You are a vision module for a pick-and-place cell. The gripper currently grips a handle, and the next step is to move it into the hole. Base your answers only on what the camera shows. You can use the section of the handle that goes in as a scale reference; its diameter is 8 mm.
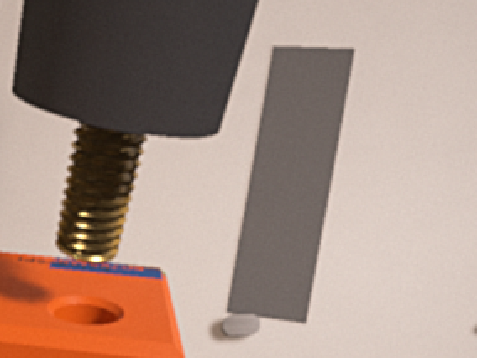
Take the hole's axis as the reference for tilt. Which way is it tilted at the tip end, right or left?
left
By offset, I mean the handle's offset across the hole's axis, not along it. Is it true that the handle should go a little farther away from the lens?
Yes
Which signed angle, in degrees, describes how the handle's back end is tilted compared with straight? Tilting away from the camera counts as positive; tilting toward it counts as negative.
-9°
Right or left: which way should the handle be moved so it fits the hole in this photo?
right
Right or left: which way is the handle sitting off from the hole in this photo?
left
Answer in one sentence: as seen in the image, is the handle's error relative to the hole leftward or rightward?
Its error is leftward.
